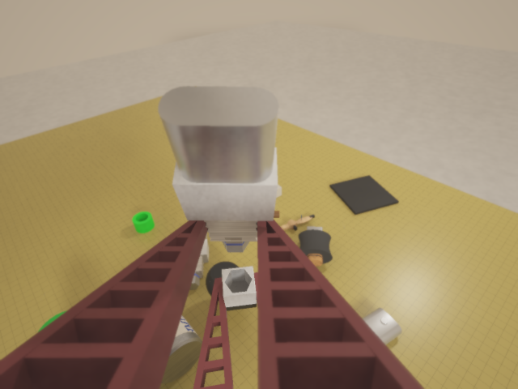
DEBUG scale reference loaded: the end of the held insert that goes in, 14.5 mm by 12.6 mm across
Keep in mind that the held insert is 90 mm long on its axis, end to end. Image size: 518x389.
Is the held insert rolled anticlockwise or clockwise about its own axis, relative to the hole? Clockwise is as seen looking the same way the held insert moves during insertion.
Clockwise

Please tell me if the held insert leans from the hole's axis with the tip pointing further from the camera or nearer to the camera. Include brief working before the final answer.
Tip at (235, 240)
50 mm back along its center line: (229, 189)
If it were straight, that would be at (227, 172)
The difference has a component of 15.2 px nearer to the camera
At about 2.05 px/mm, that's 15.2 / 2.05 = 7.4 mm
Its rear end leans asin(7.4 / 50) = 9° that way, so its tip points further from the camera
Answer: Further

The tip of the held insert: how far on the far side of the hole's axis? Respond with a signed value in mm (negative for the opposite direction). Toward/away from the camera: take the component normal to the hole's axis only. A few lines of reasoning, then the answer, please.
Tip at (235, 240), hole at (238, 280)
Gap along the axis ≈ 27.5 mm
Pushed straight in, it lands at (238, 265)
Its miss has a component of 14.7 px further from the camera
Scale that way ≈ 1.67 px/mm
Offset = 14.7 / 1.67 = 8.8 mm
Answer: 8.8
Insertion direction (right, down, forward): [0.00, 0.62, 0.78]
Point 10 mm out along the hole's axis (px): (237, 272)
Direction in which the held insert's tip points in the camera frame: [-0.02, 0.50, 0.86]
